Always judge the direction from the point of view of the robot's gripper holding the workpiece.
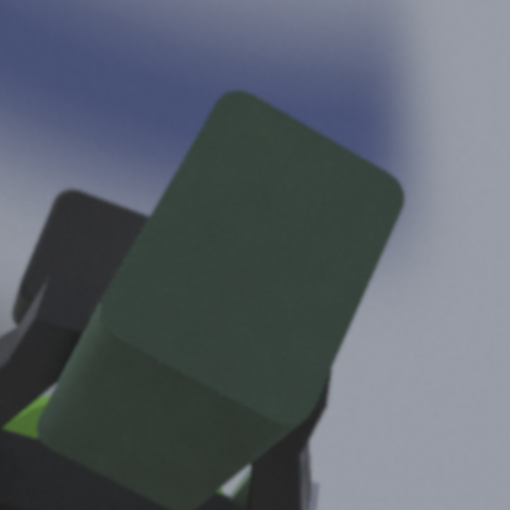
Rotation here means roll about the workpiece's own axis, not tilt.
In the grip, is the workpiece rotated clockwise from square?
No

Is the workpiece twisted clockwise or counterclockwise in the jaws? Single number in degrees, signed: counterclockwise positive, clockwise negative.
11
